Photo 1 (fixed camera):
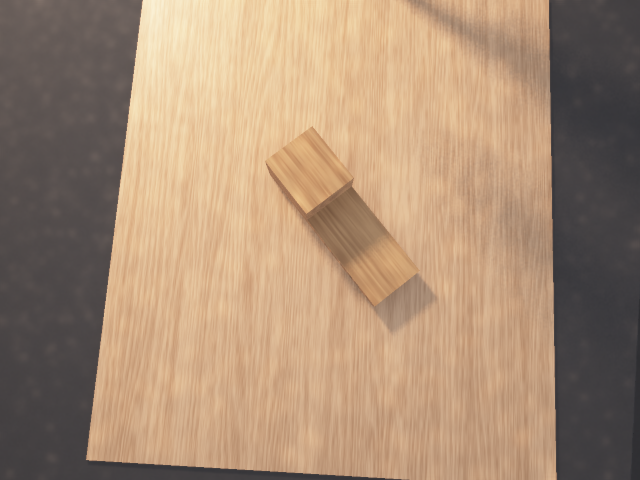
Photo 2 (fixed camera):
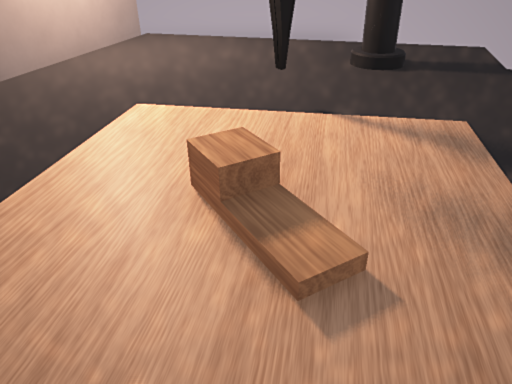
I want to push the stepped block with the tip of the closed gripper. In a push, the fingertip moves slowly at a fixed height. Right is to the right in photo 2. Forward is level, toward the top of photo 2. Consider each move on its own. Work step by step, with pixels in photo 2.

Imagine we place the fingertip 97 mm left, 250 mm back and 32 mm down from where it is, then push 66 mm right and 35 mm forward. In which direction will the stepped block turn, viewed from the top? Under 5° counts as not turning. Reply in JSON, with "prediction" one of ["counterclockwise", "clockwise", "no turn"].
Center of mass: (250, 189)
Path: (167, 195) to (256, 173)
Looking along the push, its line passes 35 mm left of the center of mass.
Pushing on the left turns it clockwise.
Answer: {"prediction": "clockwise"}

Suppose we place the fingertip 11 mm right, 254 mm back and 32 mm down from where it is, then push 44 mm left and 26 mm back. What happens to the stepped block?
Center of mass: (250, 189)
Path: (311, 195) to (252, 215)
Looking along the push, its line passes 20 mm left of the center of mass.
Pushing on the left turns it clockwise.
Answer: It slides, and turns clockwise by about 25° (seen from above).

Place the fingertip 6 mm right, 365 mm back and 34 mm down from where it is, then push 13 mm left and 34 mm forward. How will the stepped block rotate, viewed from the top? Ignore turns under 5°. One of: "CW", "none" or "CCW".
Center of mass: (250, 189)
Path: (328, 312) to (297, 267)
The line of the push goes through the center of mass.
That leaves almost no lever to turn it.
Answer: none

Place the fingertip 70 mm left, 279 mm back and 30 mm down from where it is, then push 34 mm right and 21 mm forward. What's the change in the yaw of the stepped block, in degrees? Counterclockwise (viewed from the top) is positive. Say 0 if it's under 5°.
Center of mass: (250, 189)
Path: (198, 213) to (248, 197)
The line of the push goes through the center of mass.
That leaves almost no lever to turn it.
Answer: 0

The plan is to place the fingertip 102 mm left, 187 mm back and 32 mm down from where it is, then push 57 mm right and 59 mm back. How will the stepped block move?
Center of mass: (250, 189)
Path: (175, 158) to (237, 191)
Looking along the push, its line passes 1 mm left of the center of mass.
That leaves almost no lever to turn it.
Answer: It slides along with almost no turn.

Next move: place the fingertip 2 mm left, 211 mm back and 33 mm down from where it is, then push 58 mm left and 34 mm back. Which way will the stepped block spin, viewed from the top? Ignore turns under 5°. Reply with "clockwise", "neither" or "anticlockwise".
Center of mass: (250, 189)
Path: (290, 171) to (218, 192)
Looking along the push, its line passes 23 mm right of the center of mass.
Pushing on the right turns it counterclockwise.
Answer: anticlockwise

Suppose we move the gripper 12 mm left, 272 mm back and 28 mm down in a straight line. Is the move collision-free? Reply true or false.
Path of the gripper's tip: (280, 68) to (282, 205)
Height above the table: 39 mm to 11 mm
After 243 mm, a finger hits the stepped block at (272, 146).
Answer: false

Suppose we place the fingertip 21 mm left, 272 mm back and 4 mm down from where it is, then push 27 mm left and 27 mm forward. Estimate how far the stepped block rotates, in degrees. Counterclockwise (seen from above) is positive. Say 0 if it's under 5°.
Center of mass: (250, 189)
Path: (269, 175) to (231, 158)
Looking along the push, its line passes 1 mm left of the center of mass.
That leaves almost no lever to turn it.
Answer: 0
